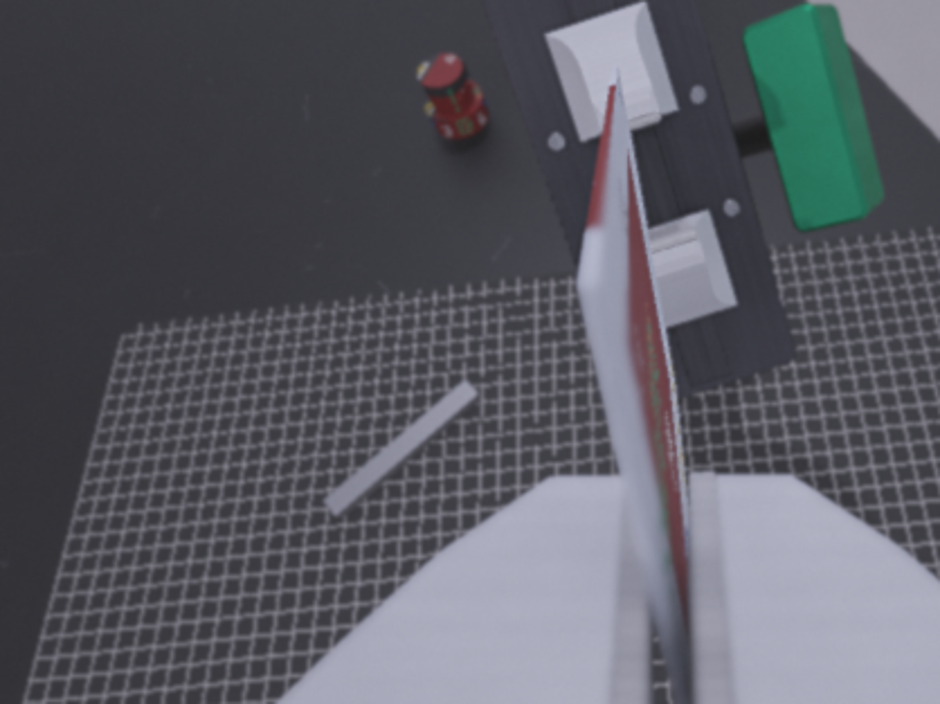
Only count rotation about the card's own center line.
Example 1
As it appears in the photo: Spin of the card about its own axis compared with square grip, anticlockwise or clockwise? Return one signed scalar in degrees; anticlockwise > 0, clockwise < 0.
8.7
